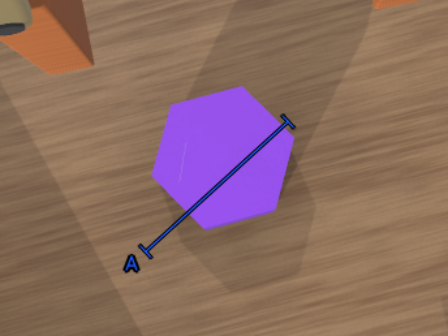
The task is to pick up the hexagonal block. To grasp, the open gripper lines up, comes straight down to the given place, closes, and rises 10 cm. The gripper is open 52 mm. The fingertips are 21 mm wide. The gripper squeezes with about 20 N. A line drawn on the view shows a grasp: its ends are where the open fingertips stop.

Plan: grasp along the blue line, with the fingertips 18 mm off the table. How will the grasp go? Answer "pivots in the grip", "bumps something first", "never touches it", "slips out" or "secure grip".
secure grip
